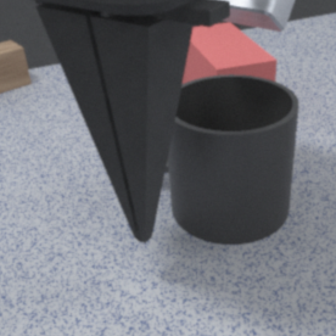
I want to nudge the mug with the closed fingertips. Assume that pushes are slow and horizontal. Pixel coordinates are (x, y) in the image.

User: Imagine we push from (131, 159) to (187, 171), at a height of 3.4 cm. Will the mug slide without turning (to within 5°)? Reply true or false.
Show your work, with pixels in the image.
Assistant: In the image, it goes mostly right.
The center of mass is at (221, 163).
The push's line passes below the center of mass.
Pushing right, below the center of mass, turns it counterclockwise.
Answer: false
